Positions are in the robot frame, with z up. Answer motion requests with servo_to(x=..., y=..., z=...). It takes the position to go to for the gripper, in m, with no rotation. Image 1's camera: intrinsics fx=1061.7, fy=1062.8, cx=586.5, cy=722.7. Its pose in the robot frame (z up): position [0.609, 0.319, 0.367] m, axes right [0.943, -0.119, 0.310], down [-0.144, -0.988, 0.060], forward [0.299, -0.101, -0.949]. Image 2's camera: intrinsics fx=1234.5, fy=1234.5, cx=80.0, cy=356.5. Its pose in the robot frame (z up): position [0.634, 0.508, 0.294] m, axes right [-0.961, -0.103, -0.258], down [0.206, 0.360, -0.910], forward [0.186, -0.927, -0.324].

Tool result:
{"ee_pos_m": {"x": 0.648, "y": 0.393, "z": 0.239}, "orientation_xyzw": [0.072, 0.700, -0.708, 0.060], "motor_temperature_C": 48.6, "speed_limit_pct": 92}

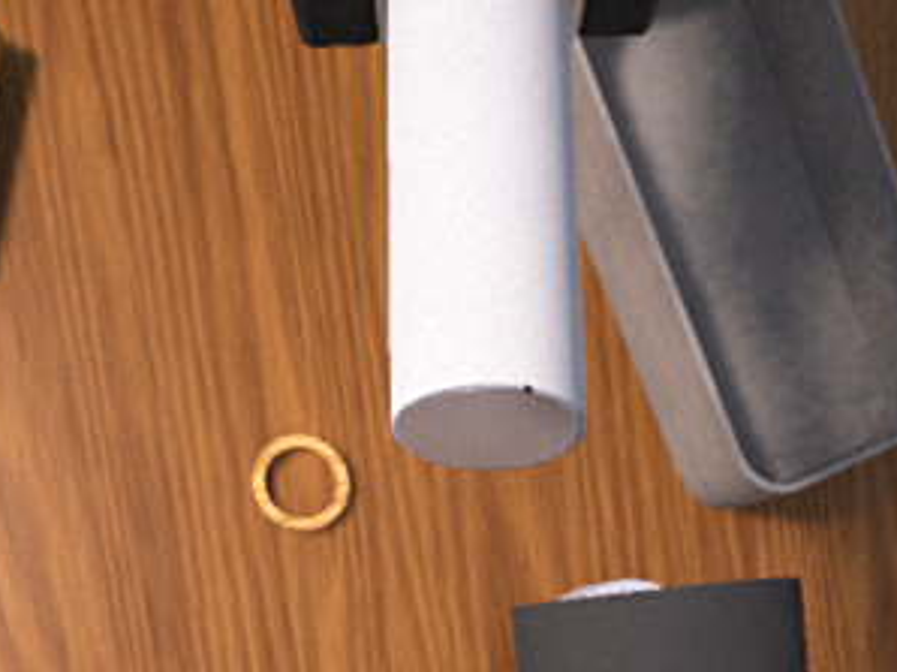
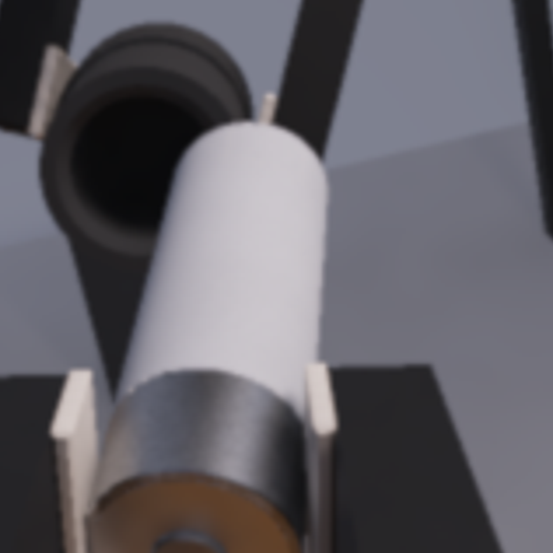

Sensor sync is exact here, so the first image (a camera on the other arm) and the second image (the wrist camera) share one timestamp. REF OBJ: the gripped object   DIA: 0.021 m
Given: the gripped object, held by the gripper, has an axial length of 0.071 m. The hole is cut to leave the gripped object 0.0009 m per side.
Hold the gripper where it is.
servo_to(x=0.648, y=0.393, z=0.239)

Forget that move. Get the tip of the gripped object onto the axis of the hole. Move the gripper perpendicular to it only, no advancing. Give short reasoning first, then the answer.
Now at {"x": 0.648, "y": 0.393, "z": 0.239}
Move by {"x": 0.016, "y": 0.000, "z": 0.002}
x: 0.648 + 0.016 = 0.664
y: 0.393 + 0.000 = 0.393
z: 0.239 + 0.002 = 0.241
So: servo_to(x=0.664, y=0.393, z=0.241)

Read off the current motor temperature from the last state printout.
48.6 C
